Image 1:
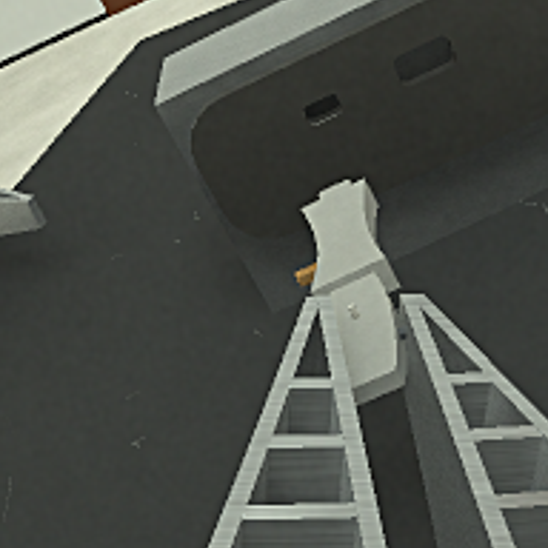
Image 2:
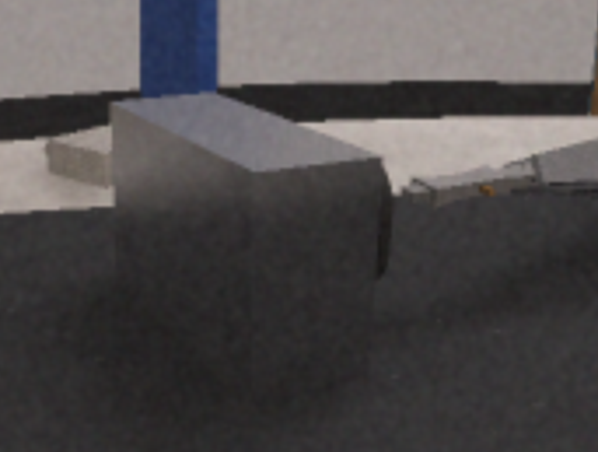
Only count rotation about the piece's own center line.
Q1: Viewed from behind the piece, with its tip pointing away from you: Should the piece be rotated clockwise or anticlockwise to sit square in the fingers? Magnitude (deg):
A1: Clockwise, 28°
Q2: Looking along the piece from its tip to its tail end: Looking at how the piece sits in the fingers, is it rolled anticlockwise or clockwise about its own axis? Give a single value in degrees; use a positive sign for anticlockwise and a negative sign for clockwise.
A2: -28
